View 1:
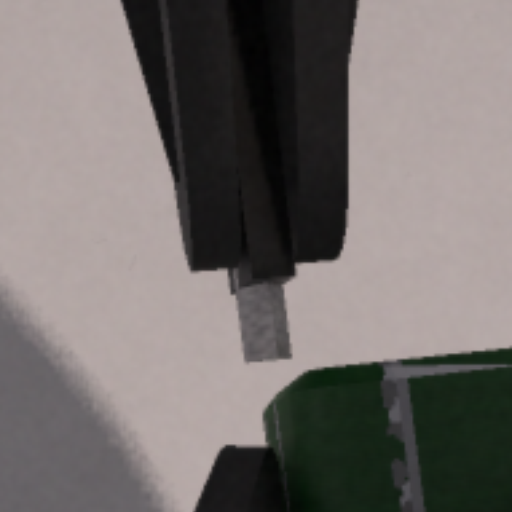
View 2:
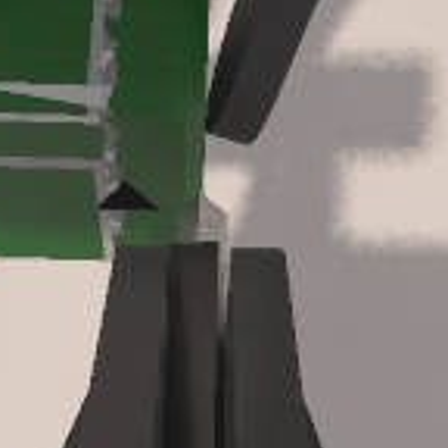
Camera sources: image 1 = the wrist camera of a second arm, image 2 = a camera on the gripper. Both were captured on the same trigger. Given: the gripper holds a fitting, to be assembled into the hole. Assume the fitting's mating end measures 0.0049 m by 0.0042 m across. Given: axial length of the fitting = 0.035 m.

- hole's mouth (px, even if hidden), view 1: (341, 379)
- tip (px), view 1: (271, 359)
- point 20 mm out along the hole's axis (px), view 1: (316, 187)
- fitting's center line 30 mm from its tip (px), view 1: (232, 50)
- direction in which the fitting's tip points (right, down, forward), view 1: [0.11, 0.99, 0.08]
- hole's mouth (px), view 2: (126, 200)
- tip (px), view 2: (202, 206)
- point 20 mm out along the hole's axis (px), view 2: (115, 393)
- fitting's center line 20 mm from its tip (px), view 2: (196, 402)
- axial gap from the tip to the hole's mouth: 2 mm
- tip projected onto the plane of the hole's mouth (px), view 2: (202, 184)
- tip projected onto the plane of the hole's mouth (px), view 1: (274, 383)
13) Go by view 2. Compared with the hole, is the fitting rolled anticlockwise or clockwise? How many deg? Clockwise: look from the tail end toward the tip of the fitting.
Can't tell exactly from this view: probably between 2° clockwise and 27° anticlockwise. A closer look or another angle would help.
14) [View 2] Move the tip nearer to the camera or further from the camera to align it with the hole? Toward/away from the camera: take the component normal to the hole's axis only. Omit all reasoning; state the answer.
further
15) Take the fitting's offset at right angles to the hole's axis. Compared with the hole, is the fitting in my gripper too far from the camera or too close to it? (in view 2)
It's too close to the camera.
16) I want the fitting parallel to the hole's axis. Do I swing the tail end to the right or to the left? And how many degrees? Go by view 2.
0°
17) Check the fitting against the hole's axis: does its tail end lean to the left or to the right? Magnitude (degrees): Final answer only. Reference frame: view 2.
0°
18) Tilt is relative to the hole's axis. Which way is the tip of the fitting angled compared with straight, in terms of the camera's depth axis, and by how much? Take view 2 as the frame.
Away from the camera, 3°
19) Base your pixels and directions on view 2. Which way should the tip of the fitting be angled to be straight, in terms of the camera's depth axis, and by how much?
Toward the camera, 3°
